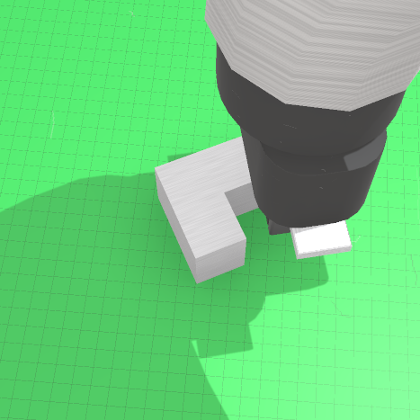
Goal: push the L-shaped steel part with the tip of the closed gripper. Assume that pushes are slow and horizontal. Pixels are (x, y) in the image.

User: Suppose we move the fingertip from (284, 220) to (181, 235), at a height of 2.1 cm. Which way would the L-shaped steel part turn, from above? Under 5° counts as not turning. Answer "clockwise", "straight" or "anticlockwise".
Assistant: clockwise
